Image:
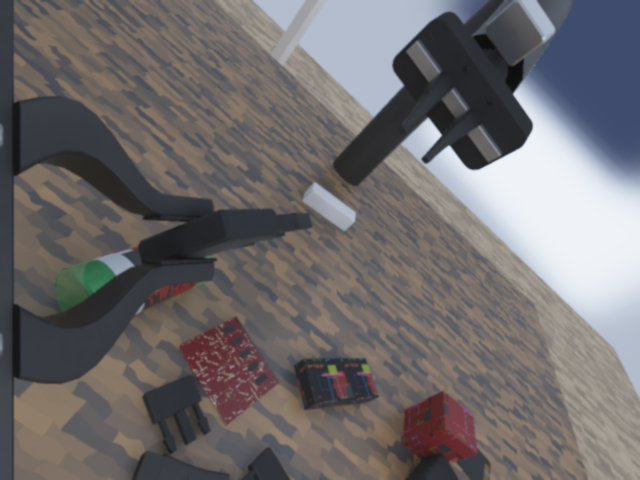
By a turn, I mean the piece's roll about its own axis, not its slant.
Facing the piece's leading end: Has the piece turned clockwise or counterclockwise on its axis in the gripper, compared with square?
clockwise
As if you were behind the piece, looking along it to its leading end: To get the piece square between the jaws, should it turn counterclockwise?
no
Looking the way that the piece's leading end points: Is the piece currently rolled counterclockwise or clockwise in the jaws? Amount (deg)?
counterclockwise, 13°
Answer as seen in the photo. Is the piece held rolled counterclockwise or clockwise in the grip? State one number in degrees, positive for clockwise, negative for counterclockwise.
-13
